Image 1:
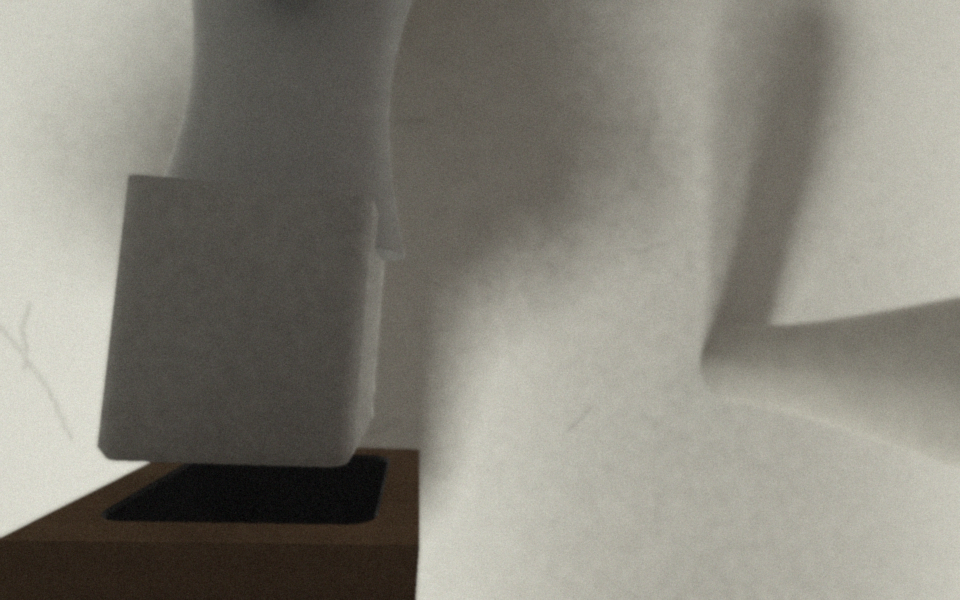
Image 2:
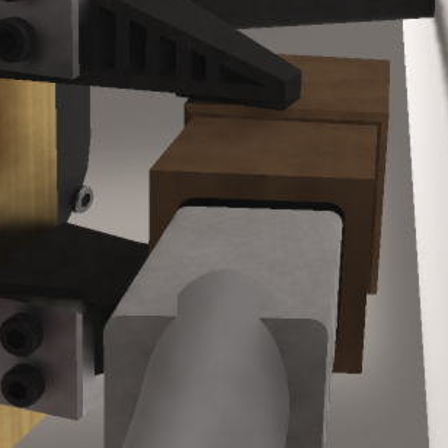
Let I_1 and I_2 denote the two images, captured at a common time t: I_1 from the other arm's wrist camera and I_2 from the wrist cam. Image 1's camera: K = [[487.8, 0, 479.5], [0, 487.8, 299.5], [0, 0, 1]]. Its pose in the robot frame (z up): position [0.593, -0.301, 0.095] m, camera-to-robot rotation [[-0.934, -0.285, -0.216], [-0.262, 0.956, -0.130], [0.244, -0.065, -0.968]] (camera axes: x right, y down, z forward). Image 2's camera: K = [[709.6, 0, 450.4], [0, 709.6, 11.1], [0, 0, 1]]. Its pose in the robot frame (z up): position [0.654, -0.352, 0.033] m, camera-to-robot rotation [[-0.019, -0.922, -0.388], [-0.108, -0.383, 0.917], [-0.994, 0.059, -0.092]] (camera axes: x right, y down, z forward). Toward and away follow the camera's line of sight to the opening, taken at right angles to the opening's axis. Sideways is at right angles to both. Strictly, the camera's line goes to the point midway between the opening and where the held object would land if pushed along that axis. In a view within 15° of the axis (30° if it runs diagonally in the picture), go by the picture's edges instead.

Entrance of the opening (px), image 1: [276, 480]
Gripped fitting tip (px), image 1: [262, 438]
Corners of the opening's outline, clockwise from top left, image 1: [94, 519], [210, 450], [388, 456], [372, 523]
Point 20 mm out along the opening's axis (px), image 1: [296, 249]
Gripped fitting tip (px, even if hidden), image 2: [258, 279]
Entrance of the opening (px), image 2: [259, 275]
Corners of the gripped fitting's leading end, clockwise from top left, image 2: [181, 206], [339, 211], [331, 349], [179, 347]
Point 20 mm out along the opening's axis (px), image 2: [217, 402]
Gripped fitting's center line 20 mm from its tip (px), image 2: [214, 415]
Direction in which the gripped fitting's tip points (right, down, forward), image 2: [-0.09, -0.18, 0.98]
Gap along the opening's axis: 3 mm
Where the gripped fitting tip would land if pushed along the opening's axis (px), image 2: [264, 263]
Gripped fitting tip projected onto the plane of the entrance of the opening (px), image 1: [258, 478]
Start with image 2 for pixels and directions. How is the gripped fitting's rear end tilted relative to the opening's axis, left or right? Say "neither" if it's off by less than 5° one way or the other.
neither
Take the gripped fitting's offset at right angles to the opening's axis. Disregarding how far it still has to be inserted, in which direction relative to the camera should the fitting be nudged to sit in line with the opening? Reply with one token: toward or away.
away
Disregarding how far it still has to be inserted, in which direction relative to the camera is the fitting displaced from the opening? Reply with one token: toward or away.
toward
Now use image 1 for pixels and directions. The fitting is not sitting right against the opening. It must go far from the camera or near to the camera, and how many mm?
Near to the camera, by 1 mm.
